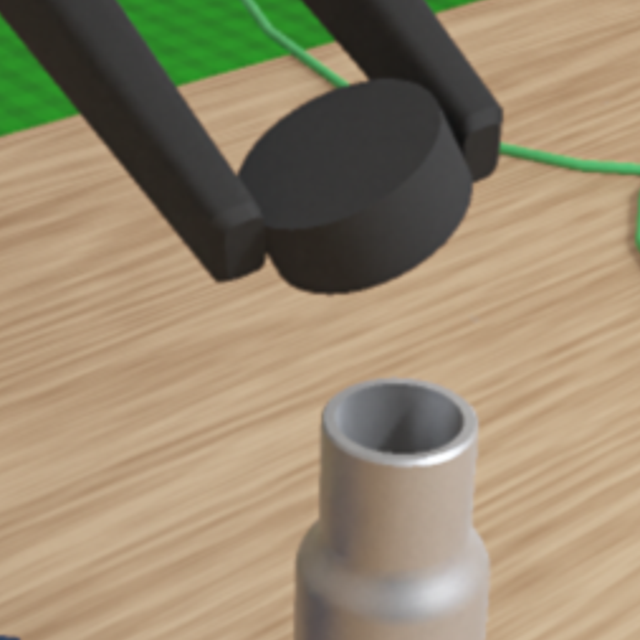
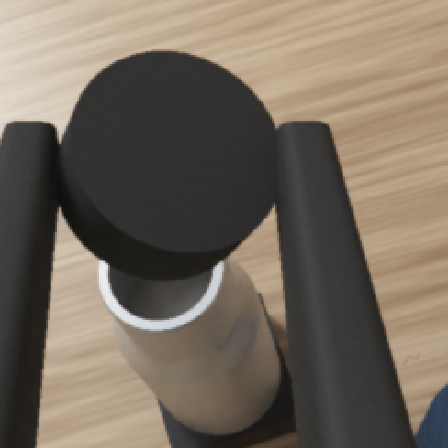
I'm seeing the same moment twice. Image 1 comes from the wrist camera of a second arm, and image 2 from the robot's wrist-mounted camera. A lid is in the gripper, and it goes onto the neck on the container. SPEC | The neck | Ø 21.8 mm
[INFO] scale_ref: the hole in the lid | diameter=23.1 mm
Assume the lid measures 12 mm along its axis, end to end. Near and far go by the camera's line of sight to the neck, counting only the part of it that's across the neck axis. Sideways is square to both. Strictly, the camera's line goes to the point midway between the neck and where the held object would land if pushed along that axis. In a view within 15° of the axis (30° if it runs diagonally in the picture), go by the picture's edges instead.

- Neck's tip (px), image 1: (399, 417)
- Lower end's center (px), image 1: (372, 219)
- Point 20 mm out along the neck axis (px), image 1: (406, 290)
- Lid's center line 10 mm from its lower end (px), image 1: (341, 160)
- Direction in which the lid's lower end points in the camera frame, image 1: [0.36, 0.71, 0.61]
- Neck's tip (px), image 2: (160, 269)
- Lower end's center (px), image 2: (155, 183)
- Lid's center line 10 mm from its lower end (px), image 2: (176, 152)
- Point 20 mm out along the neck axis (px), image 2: (133, 221)
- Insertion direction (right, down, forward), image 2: [0.19, 0.41, 0.89]
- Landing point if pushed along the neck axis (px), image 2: (193, 266)
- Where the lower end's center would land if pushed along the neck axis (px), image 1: (364, 428)

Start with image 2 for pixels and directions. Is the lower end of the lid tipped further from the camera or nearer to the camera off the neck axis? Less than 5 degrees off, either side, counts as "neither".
Further

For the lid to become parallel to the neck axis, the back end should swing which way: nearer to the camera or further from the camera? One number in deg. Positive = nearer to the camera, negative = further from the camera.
-14

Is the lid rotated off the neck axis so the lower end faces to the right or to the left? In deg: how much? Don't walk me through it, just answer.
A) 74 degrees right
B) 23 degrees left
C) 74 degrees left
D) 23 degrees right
B
